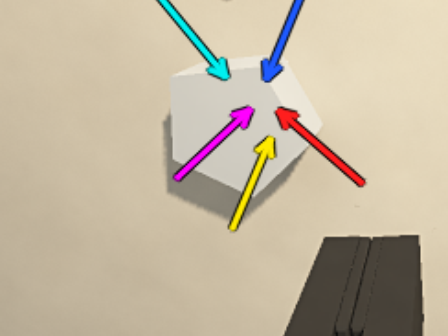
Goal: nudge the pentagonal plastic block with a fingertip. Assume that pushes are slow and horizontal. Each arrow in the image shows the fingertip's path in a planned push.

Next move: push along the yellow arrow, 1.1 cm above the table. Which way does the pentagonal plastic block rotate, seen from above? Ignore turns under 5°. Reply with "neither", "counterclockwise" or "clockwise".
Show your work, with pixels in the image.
The push goes from [232, 228] to [270, 139].
In the image, it goes mostly up.
The center of mass is at [245, 121]. Projected to the push's height, it's at [250, 117].
The push's line passes right of the center of mass.
Pushing up, right of the center of mass, turns it counterclockwise.
Answer: counterclockwise
